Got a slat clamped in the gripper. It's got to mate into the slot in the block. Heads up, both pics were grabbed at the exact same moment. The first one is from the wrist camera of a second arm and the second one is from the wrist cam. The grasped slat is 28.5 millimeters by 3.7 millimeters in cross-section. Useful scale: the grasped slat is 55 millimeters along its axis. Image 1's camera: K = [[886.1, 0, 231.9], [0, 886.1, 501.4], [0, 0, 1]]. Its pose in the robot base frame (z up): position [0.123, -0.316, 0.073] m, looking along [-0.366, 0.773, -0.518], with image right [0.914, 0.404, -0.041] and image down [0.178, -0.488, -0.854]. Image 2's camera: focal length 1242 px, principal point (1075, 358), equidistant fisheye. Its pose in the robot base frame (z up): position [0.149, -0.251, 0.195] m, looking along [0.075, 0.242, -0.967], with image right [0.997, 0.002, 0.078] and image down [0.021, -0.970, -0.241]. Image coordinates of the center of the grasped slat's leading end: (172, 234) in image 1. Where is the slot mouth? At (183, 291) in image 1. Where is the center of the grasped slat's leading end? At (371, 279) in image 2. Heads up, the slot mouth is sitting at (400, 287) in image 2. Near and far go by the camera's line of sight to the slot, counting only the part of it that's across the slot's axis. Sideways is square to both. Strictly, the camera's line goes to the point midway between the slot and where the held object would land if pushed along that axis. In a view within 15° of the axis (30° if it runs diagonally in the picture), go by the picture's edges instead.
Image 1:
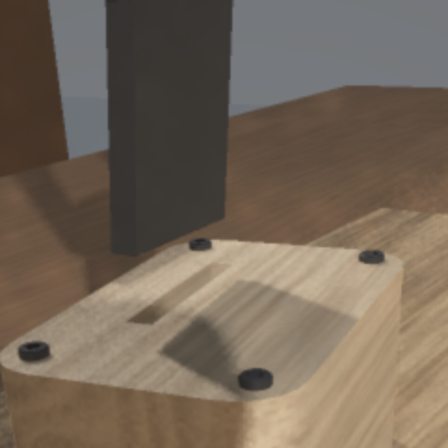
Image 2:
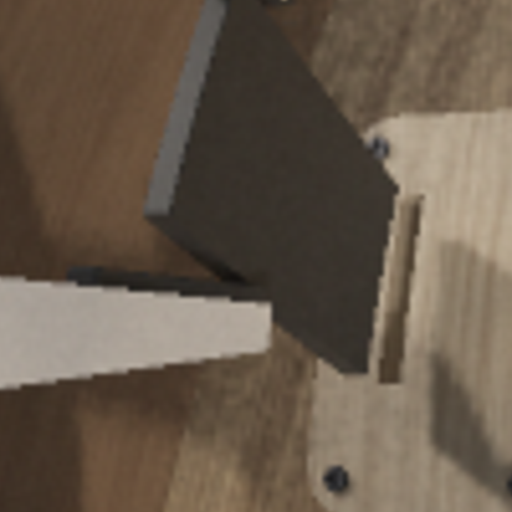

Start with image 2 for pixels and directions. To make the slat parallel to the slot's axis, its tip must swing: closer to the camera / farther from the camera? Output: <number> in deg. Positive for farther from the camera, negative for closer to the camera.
-1
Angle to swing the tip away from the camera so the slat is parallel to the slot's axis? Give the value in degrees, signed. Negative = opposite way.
-1
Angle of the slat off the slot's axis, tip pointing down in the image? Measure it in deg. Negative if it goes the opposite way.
5
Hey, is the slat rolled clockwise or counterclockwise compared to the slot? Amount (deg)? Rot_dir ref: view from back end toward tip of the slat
Clockwise, 1°
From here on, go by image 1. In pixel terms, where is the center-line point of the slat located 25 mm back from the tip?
(174, 37)
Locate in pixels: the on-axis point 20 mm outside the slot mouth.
(173, 148)
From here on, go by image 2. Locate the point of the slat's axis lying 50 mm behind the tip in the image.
(209, 110)
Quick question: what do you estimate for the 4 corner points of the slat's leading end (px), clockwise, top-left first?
(377, 187), (400, 187), (367, 377), (344, 376)
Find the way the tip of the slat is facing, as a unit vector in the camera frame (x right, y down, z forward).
[-0.14, 0.30, 0.94]
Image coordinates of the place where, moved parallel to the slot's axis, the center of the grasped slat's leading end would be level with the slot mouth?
(396, 297)
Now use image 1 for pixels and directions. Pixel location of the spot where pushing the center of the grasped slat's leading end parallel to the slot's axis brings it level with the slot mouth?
(177, 294)
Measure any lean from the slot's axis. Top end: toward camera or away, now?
away
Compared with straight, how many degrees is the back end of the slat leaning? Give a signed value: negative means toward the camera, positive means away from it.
+2°
